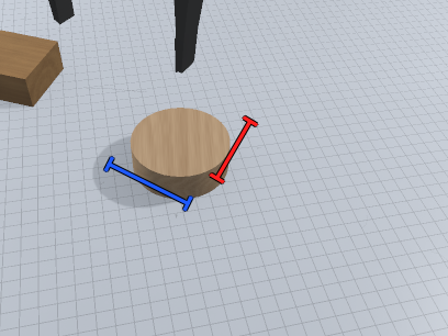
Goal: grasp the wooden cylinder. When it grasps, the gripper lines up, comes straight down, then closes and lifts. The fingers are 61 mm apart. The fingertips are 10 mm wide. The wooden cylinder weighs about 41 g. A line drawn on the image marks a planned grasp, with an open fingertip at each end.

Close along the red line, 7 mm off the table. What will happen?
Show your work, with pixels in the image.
Open fingertips: (216, 178) and (250, 121)
Way in: a finger hits the wooden cylinder at (219, 164).
Answer: A finger hits the wooden cylinder on the way in.
